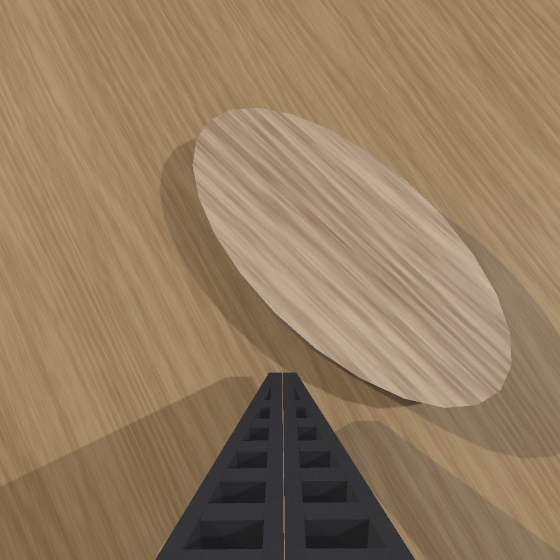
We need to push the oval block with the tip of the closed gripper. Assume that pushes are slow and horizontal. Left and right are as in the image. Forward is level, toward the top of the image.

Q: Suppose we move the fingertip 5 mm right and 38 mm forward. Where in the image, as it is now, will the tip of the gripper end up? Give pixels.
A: (298, 273)

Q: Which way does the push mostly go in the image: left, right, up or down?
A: up

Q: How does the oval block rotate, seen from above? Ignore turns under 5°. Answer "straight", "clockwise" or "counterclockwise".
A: clockwise

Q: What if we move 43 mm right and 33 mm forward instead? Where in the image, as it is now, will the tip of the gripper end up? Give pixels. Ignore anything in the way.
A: (409, 285)

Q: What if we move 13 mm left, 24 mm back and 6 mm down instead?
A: (240, 465)
